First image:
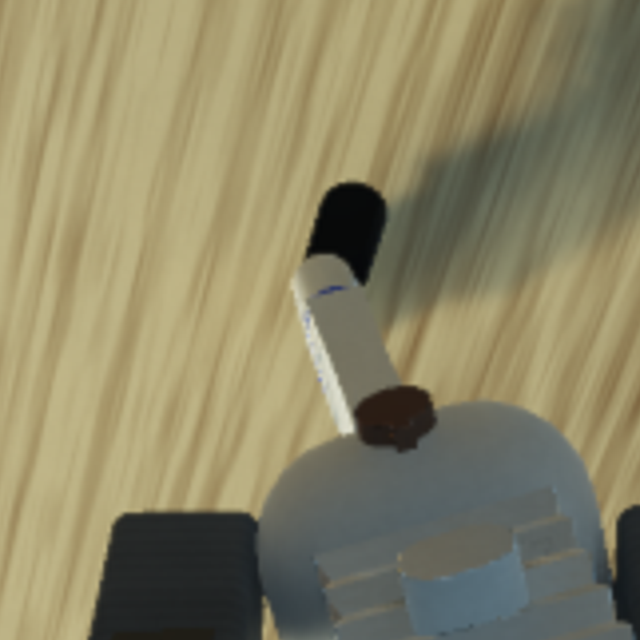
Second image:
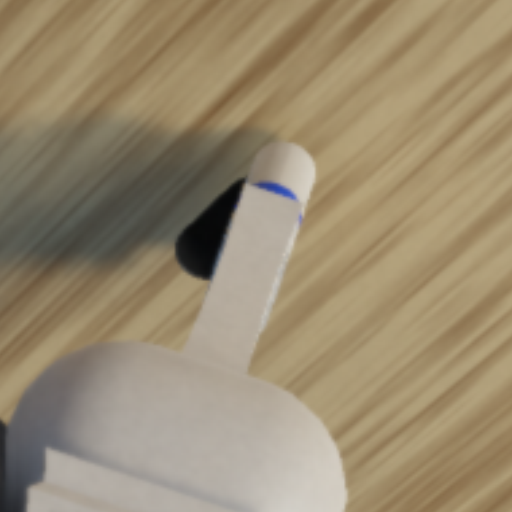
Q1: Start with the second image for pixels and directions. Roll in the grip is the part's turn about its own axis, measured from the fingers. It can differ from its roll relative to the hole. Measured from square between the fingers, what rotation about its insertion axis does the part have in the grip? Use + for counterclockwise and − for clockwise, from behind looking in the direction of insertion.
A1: 12°
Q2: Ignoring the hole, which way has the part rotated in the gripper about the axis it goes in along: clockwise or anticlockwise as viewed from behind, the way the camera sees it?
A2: anticlockwise
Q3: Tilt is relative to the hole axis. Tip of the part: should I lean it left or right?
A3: Left.
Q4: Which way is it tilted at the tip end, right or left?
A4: right
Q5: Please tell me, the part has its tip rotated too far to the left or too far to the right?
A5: Too far to the right.
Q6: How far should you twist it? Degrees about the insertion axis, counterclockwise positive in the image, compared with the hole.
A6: -28
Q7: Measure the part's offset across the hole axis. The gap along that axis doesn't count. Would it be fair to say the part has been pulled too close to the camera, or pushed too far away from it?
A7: pulled
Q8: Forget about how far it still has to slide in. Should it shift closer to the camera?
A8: No
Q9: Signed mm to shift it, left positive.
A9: 4 mm
